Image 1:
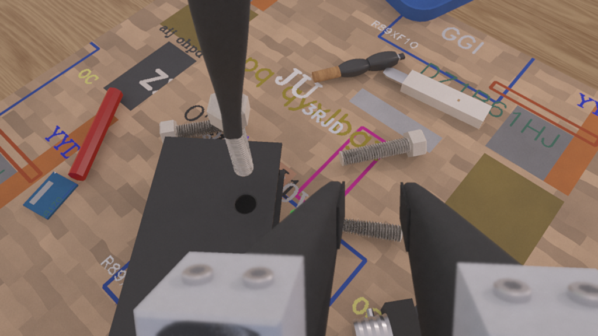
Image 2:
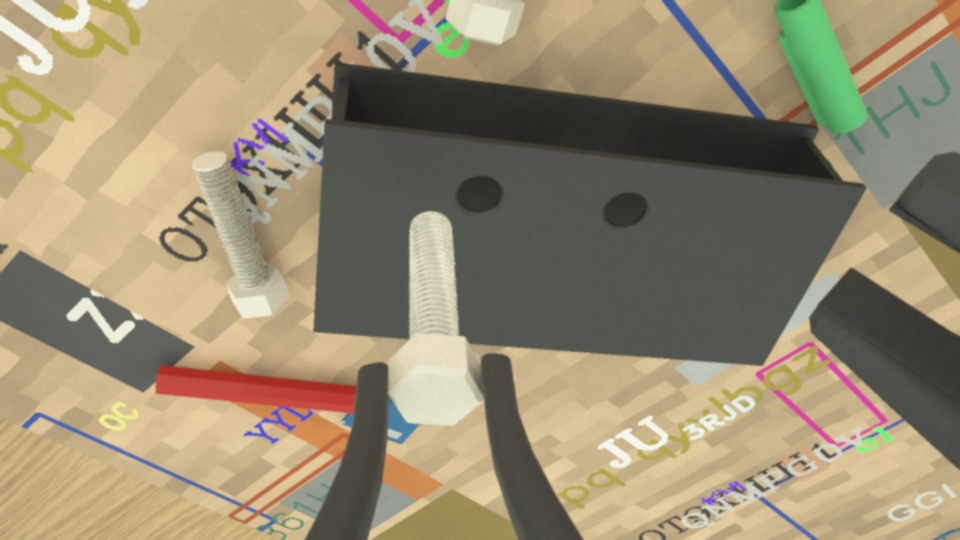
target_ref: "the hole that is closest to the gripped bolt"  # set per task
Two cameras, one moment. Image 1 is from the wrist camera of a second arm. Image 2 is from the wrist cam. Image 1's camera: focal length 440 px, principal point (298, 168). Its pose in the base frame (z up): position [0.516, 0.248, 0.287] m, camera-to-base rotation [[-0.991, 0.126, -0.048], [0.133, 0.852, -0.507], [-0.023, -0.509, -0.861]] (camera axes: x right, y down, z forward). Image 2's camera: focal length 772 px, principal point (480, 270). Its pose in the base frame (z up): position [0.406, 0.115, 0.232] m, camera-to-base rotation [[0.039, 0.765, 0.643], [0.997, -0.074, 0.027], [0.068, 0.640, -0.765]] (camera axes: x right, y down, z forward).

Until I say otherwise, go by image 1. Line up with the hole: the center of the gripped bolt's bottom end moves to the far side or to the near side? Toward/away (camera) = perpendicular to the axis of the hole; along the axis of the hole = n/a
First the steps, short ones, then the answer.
Image 1: leading end at (244, 168), hole at (245, 203)
Image 2: leading end at (430, 227), hole at (479, 196)
Let g be the gap along the axis, d the offset away from image 1's camera, and s the offset to the right in image 1
s ≈ 4.9 mm
In image 1 it looks 20.6 mm out along the axis: 0.46 g + 0.89 d - 0.02 s = 20.6
In image 2 it looks 7.1 mm out along the axis: 0.57 g + 0.08 d - 0.82 s = 7.1
Solving: g = 17.5 mm, d = 14.2 mm
Answer: Near side

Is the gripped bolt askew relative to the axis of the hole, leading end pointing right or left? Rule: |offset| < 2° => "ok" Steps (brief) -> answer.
Leading end at (244, 168)
30 mm back along its center line: (236, 140)
If it were straight, that would be at (236, 140)
The difference has a component of 0.0 px left
At about 1.83 px/mm, that's 0.0 / 1.83 = 0.0 mm
Its tail end leans asin(0.0 / 30) = 0° that way
Answer: ok

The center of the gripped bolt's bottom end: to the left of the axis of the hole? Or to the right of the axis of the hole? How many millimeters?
Right, 4.9 mm

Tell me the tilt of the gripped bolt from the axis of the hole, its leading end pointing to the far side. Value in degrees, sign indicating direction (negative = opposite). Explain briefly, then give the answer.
Leading end at (244, 168)
30 mm back along its center line: (236, 140)
If it were straight, that would be at (236, 140)
The difference has a component of 0.0 px to the far side
At about 1.49 px/mm, that's 0.0 / 1.49 = 0.0 mm
Its tail end leans asin(0.0 / 30) = 0° that way
Answer: 0

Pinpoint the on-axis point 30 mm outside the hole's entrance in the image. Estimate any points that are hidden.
(238, 180)

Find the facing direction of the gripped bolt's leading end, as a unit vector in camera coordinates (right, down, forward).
[0.02, 0.51, 0.86]

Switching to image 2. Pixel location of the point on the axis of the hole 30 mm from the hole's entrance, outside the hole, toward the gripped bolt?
(487, 259)

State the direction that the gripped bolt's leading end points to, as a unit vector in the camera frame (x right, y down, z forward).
[-0.07, -0.64, 0.77]

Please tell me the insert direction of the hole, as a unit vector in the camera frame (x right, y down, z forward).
[-0.07, -0.64, 0.77]

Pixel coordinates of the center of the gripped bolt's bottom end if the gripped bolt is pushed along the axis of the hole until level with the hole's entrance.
(429, 193)

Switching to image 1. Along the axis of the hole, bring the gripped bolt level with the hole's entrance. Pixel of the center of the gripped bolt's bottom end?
(247, 182)
